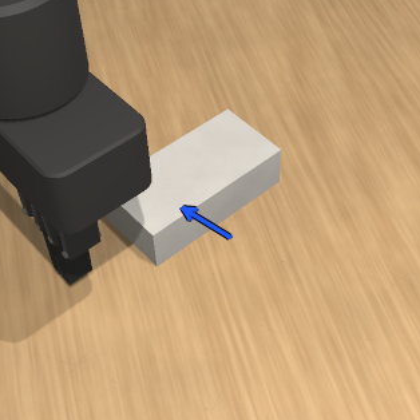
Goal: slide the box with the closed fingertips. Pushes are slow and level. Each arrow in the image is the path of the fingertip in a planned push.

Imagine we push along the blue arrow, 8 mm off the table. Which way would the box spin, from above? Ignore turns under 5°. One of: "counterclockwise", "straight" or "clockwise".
clockwise

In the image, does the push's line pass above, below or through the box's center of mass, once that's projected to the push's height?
Below it

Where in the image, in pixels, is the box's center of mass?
(194, 183)

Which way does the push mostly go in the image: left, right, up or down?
left

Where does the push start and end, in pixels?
From (229, 236) to (183, 208)
